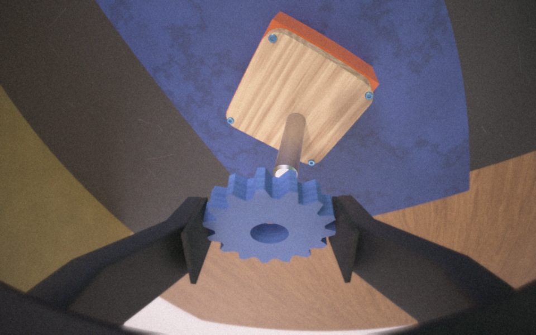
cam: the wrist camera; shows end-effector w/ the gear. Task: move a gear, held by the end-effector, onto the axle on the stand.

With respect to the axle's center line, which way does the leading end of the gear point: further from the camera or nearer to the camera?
further
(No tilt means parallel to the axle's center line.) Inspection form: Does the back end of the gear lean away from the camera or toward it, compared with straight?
The back end leans 2° toward the camera.
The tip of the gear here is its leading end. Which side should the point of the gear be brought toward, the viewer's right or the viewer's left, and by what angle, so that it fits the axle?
The viewer's right, 10°
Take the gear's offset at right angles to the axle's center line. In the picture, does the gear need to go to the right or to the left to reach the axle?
It needs to go to the right.
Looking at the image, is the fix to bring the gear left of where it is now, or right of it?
The fix is to bring it right.
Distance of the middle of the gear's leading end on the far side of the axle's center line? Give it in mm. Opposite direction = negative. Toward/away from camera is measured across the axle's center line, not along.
-17.1
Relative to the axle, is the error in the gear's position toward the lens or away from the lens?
Toward the lens
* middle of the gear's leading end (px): (269, 213)
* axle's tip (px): (285, 175)
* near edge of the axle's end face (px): (286, 168)
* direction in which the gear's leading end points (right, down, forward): [0.03, -0.67, 0.74]
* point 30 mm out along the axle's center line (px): (275, 220)
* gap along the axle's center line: 39.0 mm
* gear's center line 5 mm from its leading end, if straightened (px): (267, 223)
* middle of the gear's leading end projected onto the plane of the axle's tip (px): (284, 151)
